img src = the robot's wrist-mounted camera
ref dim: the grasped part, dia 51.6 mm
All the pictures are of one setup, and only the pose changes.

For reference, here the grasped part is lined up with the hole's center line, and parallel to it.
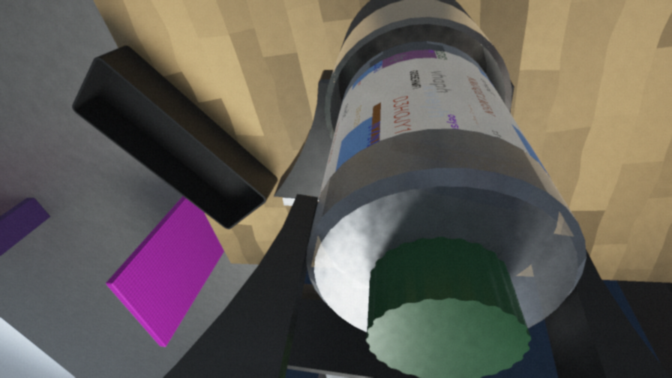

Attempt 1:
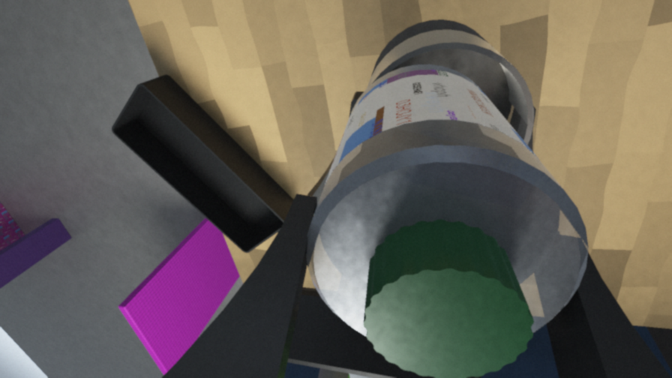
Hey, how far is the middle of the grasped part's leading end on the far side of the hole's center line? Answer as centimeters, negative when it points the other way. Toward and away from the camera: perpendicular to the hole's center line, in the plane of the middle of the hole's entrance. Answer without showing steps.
-0.3
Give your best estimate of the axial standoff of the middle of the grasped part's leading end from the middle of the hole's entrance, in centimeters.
0.8 cm

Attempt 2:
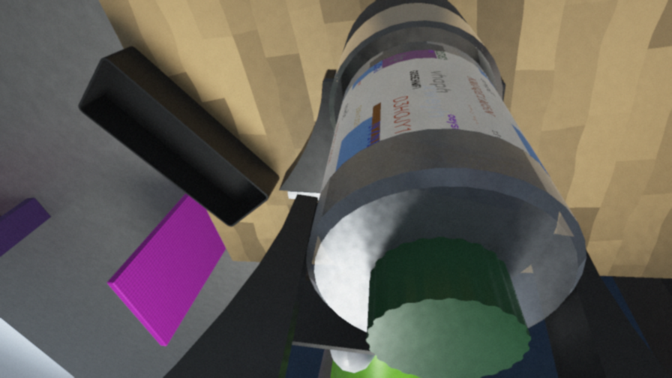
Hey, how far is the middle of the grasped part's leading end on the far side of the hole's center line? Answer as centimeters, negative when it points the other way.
-0.3
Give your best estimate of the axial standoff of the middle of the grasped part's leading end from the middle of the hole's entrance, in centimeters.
1.0 cm
